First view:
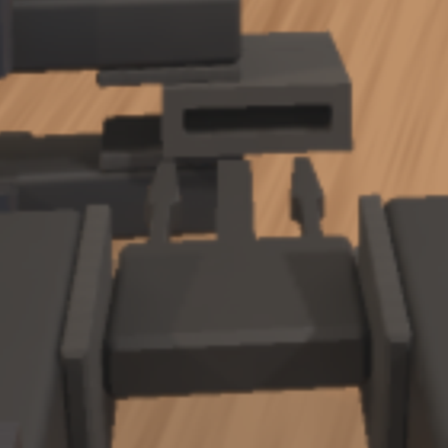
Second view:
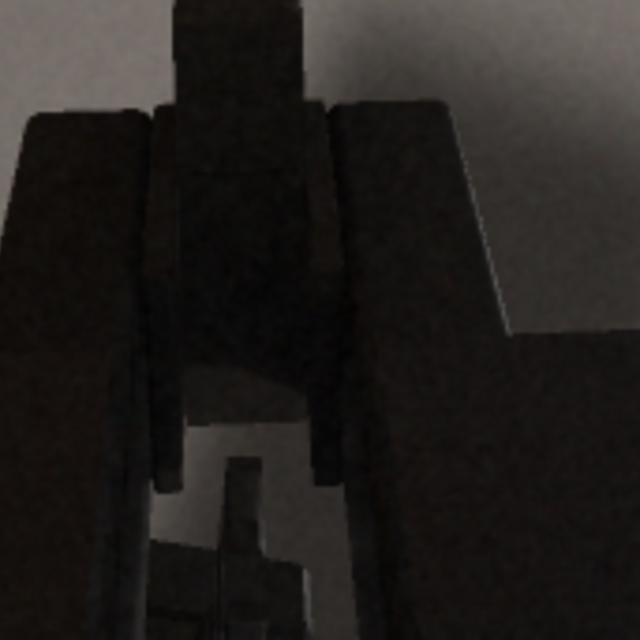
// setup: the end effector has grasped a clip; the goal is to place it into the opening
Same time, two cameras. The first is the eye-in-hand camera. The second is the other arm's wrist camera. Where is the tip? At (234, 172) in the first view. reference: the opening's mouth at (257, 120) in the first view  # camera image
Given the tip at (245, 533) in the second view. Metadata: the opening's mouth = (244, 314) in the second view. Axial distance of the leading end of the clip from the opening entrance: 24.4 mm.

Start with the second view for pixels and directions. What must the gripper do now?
Swing the clip's back end 6° right, pivoting on its tip. Move the clip 4 mm farther from the camera. Then slide it straight in.
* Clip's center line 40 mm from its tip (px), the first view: (237, 330)
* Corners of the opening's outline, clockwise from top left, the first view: (181, 108), (332, 103), (333, 132), (182, 137)
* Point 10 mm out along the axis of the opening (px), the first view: (259, 138)
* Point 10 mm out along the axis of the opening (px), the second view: (245, 394)
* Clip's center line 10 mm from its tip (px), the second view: (238, 607)
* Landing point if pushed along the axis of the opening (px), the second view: (241, 340)
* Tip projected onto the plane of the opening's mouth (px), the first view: (233, 123)
